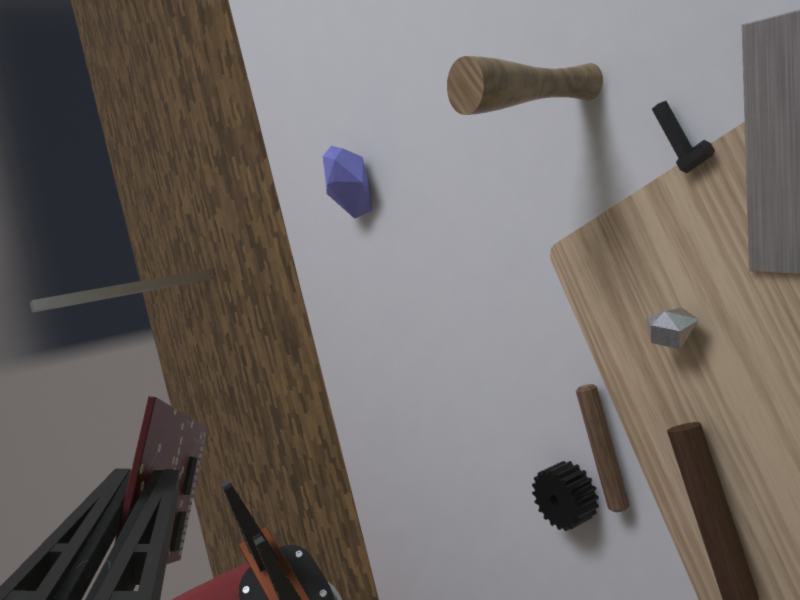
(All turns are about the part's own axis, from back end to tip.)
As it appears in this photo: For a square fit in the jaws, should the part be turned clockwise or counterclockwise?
Counterclockwise
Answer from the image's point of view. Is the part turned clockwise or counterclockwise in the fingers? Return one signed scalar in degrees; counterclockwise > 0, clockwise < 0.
-6.2
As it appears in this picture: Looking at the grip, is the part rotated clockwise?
Yes
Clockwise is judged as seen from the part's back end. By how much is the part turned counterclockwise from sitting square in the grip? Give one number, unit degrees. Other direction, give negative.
-6.2
